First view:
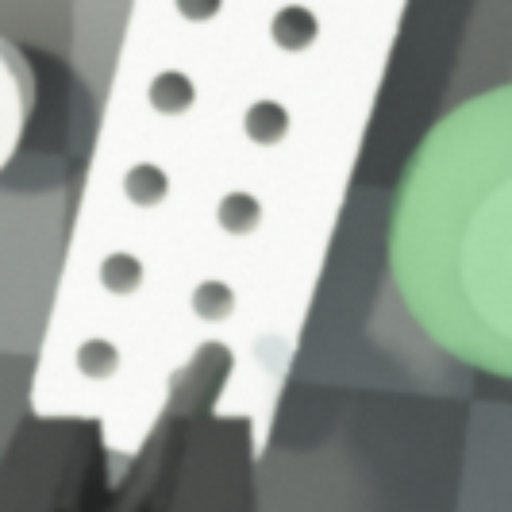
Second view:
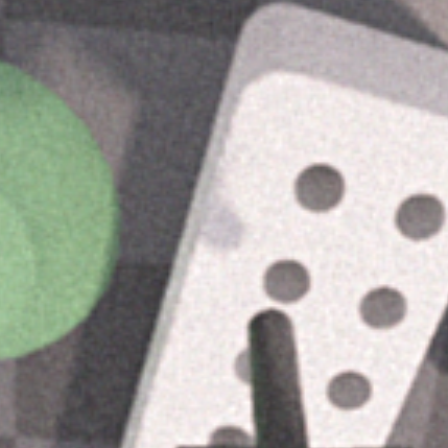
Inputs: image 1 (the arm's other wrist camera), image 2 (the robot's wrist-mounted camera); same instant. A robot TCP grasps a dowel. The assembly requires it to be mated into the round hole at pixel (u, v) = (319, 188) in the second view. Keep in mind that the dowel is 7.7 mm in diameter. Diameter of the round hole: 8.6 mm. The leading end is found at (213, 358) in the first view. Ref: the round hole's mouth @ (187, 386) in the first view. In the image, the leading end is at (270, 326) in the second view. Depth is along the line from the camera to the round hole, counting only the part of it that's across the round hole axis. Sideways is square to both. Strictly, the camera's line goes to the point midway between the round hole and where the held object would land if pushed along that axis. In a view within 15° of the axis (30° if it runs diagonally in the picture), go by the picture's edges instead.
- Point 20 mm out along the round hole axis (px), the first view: (170, 431)
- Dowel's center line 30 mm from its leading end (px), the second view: (280, 437)
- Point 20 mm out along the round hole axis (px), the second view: (322, 244)
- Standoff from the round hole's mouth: 20 mm
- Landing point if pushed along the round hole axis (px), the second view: (270, 265)
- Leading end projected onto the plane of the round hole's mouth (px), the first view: (228, 317)
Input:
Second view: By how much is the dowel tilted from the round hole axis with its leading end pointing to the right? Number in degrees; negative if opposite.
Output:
-3
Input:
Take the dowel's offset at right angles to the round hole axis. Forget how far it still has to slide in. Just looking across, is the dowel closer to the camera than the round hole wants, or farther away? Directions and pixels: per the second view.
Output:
farther away
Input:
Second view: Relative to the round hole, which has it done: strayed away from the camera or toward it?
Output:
away
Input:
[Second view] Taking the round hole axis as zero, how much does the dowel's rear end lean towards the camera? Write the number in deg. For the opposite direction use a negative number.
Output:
0
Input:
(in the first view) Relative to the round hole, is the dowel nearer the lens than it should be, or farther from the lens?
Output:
Nearer
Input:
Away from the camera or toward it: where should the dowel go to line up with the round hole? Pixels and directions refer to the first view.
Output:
Away from it
